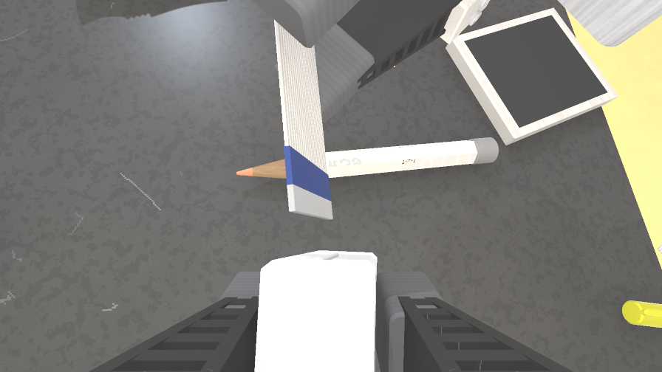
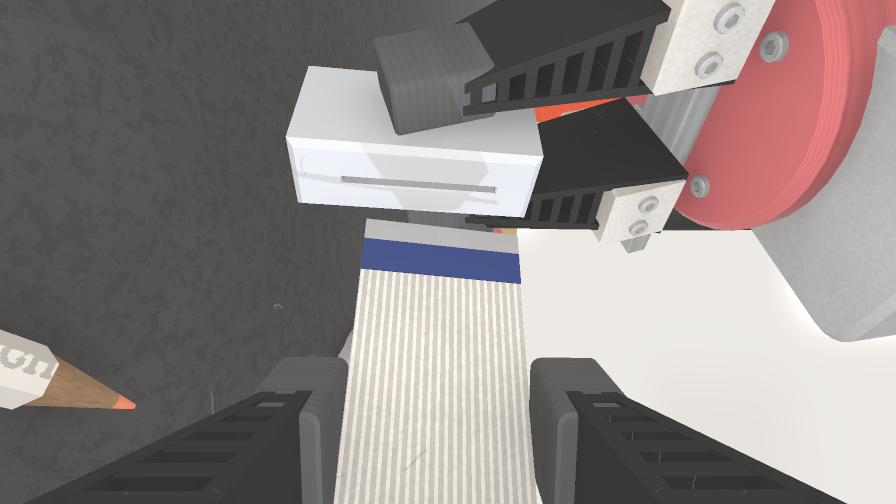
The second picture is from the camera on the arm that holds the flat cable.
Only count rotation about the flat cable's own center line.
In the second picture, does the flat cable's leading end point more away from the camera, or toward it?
Away
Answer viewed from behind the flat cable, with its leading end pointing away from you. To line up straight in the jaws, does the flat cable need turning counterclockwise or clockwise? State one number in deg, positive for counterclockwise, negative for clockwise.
+9.4
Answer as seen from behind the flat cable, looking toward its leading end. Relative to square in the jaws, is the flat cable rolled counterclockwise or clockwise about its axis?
Clockwise
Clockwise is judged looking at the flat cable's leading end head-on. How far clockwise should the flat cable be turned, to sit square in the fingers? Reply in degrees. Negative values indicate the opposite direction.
+9.4
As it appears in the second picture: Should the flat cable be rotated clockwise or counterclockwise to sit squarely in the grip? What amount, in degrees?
Counterclockwise, 9.4°
